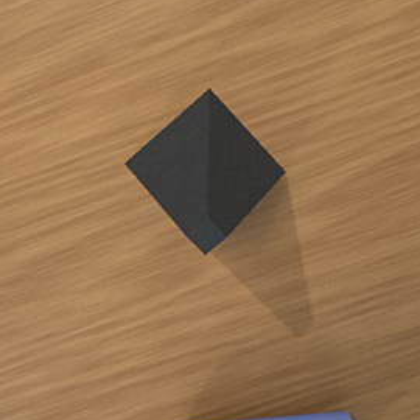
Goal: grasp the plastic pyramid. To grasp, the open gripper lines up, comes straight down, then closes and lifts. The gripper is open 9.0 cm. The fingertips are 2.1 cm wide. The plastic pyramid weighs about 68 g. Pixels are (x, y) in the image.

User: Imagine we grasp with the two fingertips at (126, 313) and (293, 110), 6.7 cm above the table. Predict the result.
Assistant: It's held firmly, and lifts cleanly.
